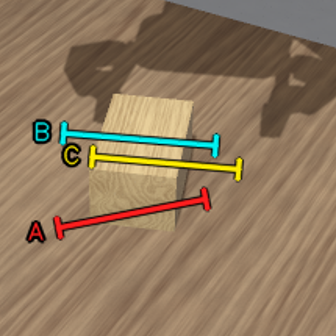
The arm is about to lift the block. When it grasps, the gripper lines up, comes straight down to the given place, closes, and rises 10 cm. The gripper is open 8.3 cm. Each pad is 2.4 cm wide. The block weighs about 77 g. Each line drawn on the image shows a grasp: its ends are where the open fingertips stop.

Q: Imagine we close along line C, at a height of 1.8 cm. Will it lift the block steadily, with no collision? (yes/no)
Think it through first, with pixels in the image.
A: Open fingertips: [92, 156] and [238, 169]
Way in: clear.
The fingers overlap it by 1.8 cm from their tips.
Width at the pads: 4.6 cm
Once gripped, the pads press on it head-on.
Weight: about 77 g
Center of mass: [143, 160], 0.1 cm horizontally from the middle of where it's gripped
The pads can hold that.
Answer: yes
